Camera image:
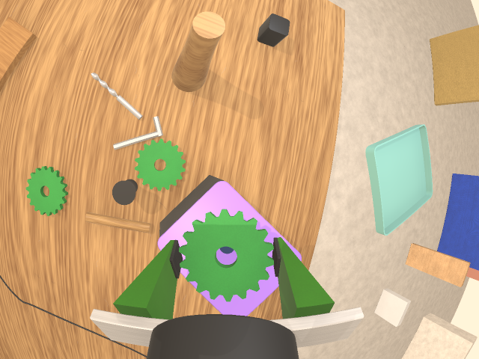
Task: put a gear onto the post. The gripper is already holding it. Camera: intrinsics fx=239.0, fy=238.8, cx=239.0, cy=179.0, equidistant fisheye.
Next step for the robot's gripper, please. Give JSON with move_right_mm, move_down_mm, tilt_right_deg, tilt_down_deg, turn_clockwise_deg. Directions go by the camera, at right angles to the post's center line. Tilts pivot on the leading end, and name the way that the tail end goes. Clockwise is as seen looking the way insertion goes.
{"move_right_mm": -0.1, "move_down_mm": -5.1, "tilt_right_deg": 0, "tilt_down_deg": -8, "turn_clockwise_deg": 0}
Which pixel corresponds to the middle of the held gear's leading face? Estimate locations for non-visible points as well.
[226, 254]
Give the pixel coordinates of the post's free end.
[227, 246]
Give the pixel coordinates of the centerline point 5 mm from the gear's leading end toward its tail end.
[226, 256]
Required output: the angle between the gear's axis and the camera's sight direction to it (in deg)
12°
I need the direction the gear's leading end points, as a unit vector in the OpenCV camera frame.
[0.00, 0.11, 0.99]
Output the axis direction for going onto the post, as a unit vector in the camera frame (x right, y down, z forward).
[0.01, 0.24, 0.97]
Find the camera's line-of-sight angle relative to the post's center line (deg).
4°
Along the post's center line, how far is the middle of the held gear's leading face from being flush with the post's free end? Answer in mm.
Hard to tell when looking along the axis: roughly 1 to 17 mm. A side view would settle it.
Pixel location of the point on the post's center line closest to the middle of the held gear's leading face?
[226, 246]
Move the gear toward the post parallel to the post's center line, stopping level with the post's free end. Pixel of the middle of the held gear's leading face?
[227, 254]
